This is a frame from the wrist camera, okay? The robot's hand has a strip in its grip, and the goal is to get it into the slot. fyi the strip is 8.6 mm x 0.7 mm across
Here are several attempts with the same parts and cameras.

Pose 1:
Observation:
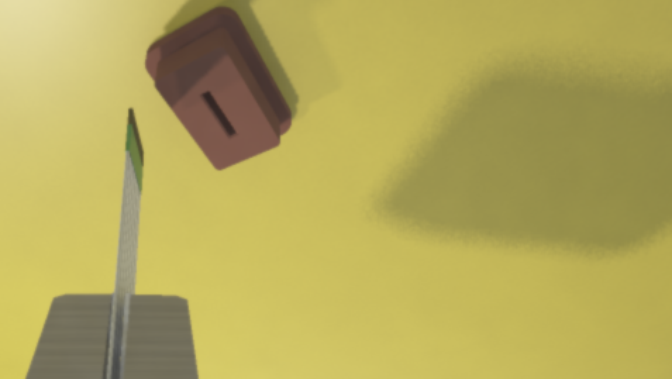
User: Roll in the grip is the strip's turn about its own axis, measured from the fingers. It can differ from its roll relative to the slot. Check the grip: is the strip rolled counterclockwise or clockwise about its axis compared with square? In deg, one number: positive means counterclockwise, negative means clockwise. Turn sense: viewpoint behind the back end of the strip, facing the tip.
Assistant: 9
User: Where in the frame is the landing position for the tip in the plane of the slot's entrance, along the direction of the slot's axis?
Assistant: (140, 110)

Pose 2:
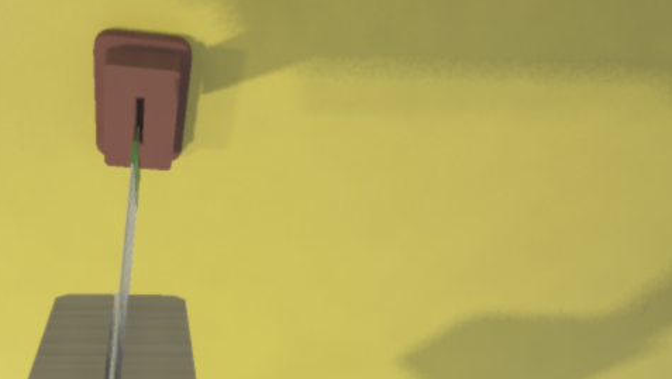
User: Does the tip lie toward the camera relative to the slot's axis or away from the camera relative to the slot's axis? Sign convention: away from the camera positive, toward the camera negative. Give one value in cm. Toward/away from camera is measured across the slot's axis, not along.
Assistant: -0.27
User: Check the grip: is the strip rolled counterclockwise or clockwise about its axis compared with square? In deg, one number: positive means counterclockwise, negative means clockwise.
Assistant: 0
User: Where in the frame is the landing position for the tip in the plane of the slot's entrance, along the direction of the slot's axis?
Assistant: (140, 108)

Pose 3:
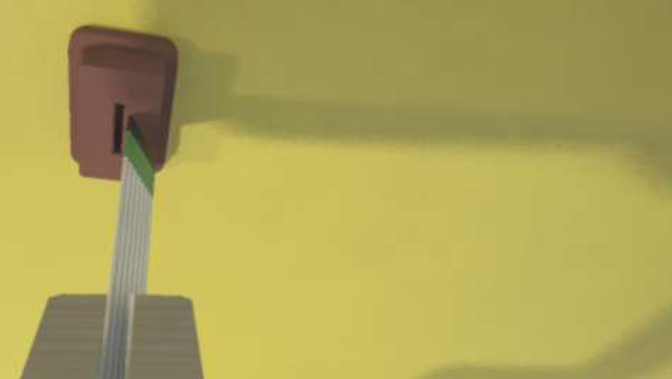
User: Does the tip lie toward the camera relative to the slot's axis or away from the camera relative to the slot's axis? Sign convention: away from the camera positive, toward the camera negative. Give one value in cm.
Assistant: 0.03
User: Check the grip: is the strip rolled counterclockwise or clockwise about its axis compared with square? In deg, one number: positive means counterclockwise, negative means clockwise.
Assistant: 25
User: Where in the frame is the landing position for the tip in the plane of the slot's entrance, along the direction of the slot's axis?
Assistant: (142, 135)
